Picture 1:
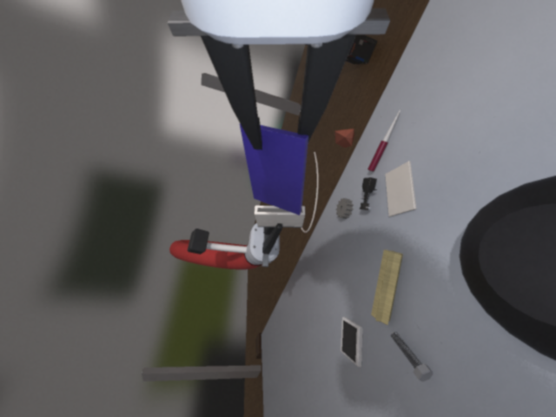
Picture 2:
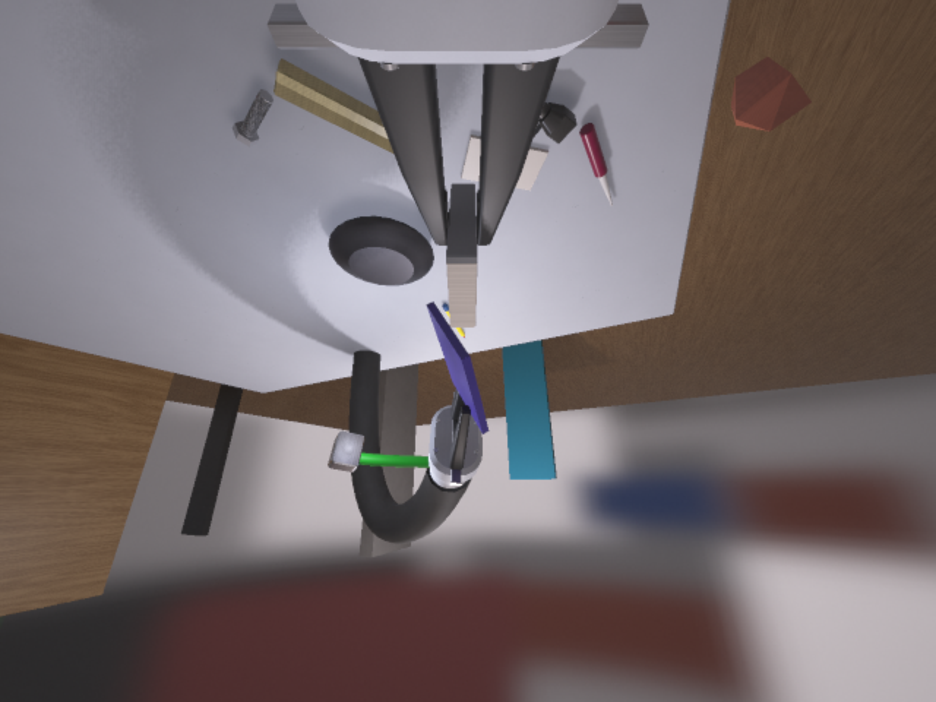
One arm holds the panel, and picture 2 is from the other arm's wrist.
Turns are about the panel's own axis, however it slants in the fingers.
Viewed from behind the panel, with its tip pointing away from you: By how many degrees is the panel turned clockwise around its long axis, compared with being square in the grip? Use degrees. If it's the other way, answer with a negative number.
26
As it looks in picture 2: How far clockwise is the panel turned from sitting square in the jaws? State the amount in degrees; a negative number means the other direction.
-26
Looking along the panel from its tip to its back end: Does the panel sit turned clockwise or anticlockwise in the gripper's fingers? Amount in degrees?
26° anticlockwise
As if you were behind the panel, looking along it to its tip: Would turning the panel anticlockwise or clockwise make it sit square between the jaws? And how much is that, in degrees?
26° anticlockwise
